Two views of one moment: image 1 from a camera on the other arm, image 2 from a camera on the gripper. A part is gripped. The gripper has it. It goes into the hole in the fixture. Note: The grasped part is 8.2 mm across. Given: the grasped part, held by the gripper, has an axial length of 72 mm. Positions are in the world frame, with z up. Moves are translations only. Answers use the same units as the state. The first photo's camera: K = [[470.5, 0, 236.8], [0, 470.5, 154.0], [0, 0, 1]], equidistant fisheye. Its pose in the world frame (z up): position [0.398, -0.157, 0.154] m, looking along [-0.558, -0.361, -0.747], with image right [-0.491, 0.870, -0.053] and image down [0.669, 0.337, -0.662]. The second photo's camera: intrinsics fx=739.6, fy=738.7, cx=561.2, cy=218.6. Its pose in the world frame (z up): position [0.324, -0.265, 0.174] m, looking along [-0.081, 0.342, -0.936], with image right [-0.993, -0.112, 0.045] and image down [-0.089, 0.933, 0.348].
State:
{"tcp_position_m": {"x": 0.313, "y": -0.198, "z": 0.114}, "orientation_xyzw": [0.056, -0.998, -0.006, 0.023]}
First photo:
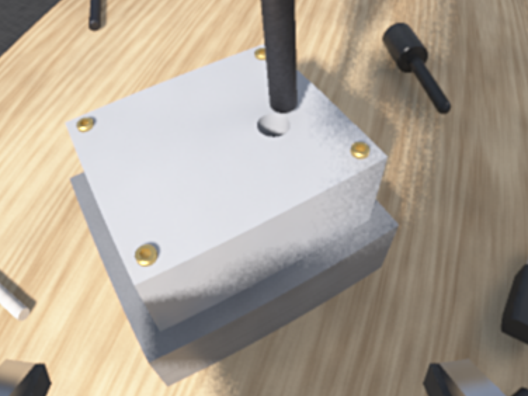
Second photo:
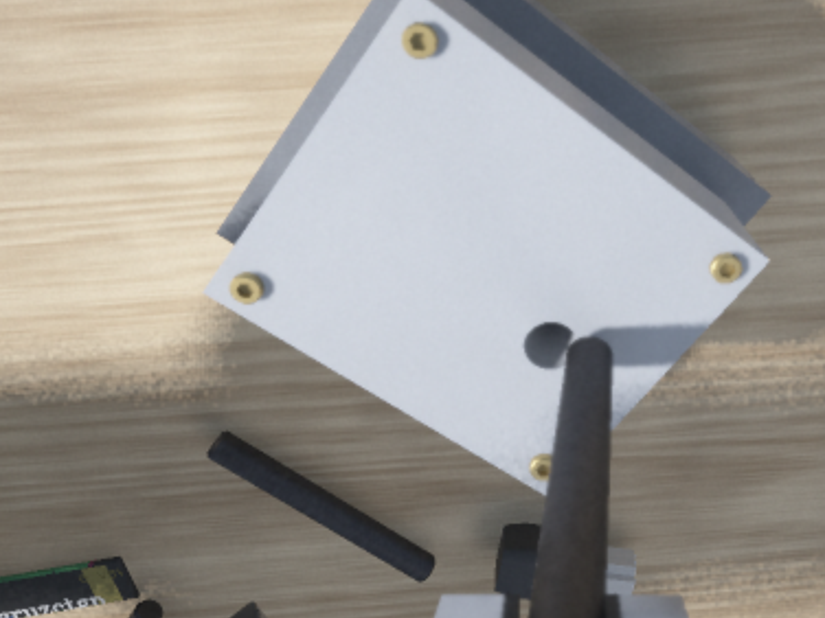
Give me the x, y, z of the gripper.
{"x": 0.313, "y": -0.198, "z": 0.114}
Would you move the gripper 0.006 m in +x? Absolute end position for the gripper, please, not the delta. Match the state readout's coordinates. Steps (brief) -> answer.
Now at {"x": 0.313, "y": -0.198, "z": 0.114}
Move by {"x": 0.006, "y": 0.000, "z": 0.000}
x: 0.313 + 0.006 = 0.319
y: -0.198 + 0.000 = -0.198
z: 0.114 + 0.000 = 0.114
Answer: {"x": 0.319, "y": -0.198, "z": 0.114}
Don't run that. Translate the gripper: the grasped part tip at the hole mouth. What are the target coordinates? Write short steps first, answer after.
Now at {"x": 0.313, "y": -0.198, "z": 0.114}
Move by {"x": 0.007, "y": 0.000, "z": -0.002}
x: 0.313 + 0.007 = 0.320
y: -0.198 + 0.000 = -0.198
z: 0.114 - 0.002 = 0.112
Answer: {"x": 0.320, "y": -0.198, "z": 0.112}
